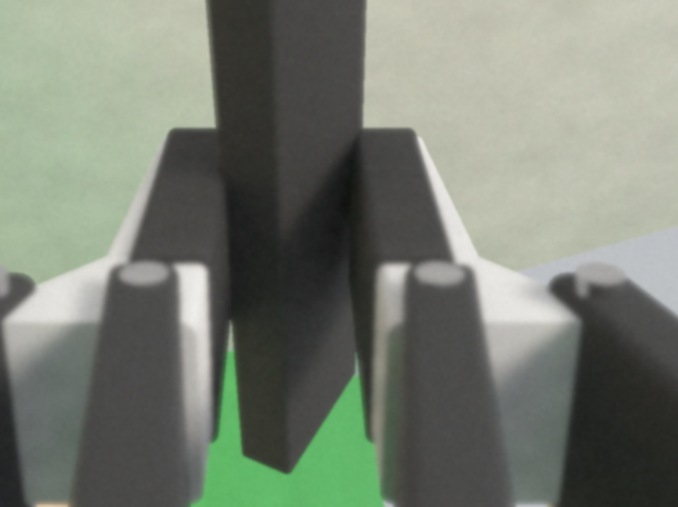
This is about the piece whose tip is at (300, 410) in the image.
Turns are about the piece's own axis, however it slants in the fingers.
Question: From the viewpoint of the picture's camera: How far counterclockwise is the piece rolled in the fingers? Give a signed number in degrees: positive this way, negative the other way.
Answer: -28.0
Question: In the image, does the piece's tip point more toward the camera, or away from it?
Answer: Away
